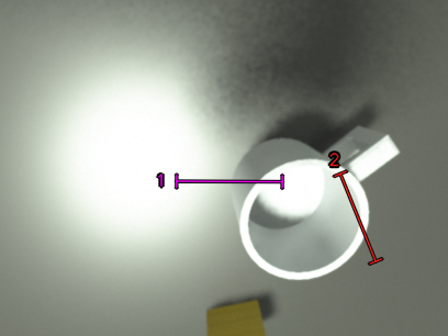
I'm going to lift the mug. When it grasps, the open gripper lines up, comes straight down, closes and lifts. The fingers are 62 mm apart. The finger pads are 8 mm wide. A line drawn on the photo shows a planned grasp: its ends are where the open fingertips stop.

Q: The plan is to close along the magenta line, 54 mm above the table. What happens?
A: It's held firmly, and lifts cleanly.
